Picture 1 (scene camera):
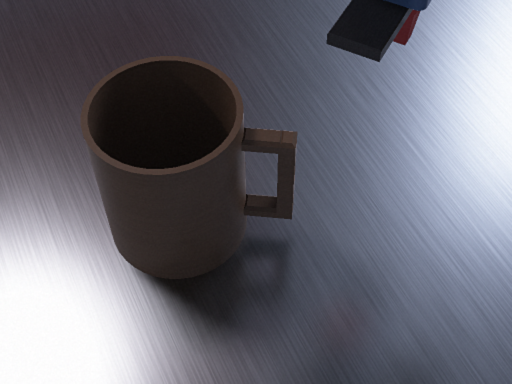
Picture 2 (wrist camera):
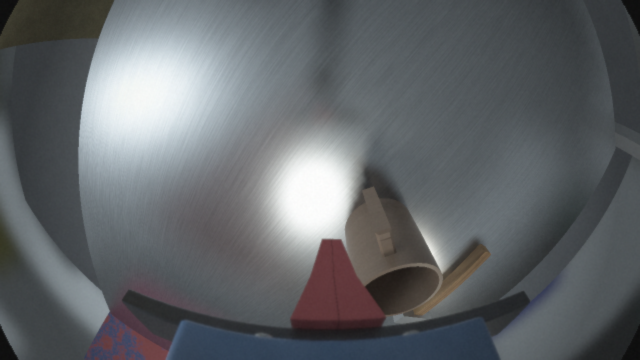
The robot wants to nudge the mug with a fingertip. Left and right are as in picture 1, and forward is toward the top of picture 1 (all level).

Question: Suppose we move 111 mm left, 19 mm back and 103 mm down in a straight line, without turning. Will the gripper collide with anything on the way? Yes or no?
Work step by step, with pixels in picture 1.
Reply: Path of the gripper's tip: (399, 38) to (183, 199)
Height above the table: 133 mm to 30 mm
After 75 mm, a finger hits the mug at (287, 131).
Answer: Yes
